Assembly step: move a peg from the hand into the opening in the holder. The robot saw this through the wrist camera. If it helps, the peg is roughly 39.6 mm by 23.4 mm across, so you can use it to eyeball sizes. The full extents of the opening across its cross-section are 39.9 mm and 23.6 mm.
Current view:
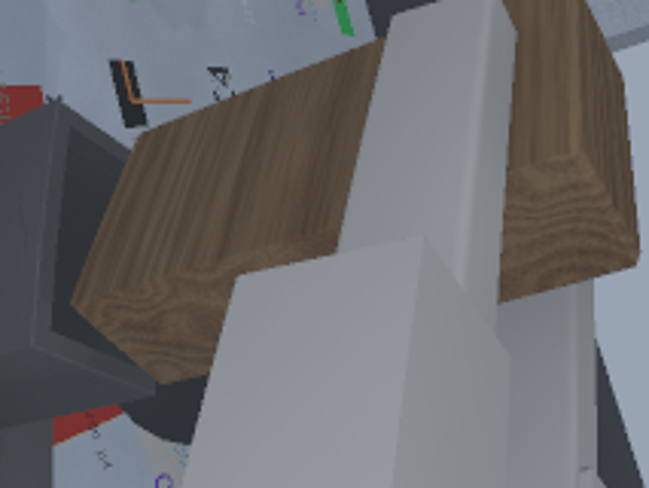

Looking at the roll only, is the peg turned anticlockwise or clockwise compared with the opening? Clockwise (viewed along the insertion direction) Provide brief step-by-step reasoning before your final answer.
Across its tip, its midline runs from (105, 218) to (178, 291)
Matched to the opening, that would run from (101, 235) to (181, 275)
So it's rolled about 18° clockwise
Answer: Clockwise
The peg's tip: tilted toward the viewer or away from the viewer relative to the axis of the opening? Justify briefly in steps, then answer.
Tip at (142, 256)
50 mm back along its center line: (379, 180)
If it were straight, that would be at (385, 177)
The difference has a component of 6.2 px toward the viewer
At about 2.48 px/mm, that's 6.2 / 2.48 = 2.5 mm
Its back end leans asin(2.5 / 50) = 3° that way, so its tip points away from the viewer
Answer: Away
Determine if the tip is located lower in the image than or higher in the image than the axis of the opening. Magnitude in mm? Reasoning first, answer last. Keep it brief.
Tip at (142, 256), opening at (103, 247)
Gap along the axis ≈ 8.7 mm
Pushed straight in, it lands at (108, 267)
Its miss has a component of 20.6 px toward the bottom of the picture
Scale that way ≈ 5.53 px/mm
Offset = 20.6 / 5.53 = 3.7 mm
Answer: Lower, 3.7 mm
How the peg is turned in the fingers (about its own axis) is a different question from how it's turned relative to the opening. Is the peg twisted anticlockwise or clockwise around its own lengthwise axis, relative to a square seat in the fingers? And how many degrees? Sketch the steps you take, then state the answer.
Across its tip, its midline runs from (105, 218) to (178, 291)
Square in the fingers, that would run from (105, 218) to (178, 291)
So it's rolled about 0°
Answer: 0 deg
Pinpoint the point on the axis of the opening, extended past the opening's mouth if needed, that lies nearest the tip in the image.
(138, 235)
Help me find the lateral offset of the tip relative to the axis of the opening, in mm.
3.8 mm
